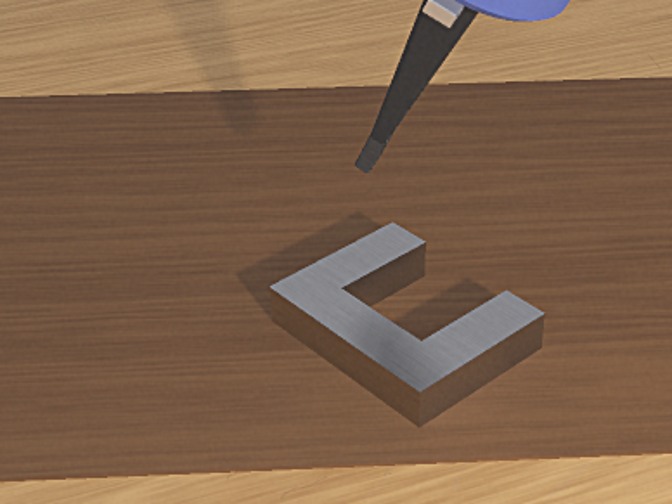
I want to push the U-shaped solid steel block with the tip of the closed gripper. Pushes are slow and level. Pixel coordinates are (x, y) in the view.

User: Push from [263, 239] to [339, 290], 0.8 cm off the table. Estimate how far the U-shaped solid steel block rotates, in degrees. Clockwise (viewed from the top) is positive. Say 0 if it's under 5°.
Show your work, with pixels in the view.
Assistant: In the view, it goes mostly right.
The center of mass is at [393, 323].
The push's line passes through the center of mass.
Pushing right, through the center of mass, slides it with almost no turn.
Answer: 0
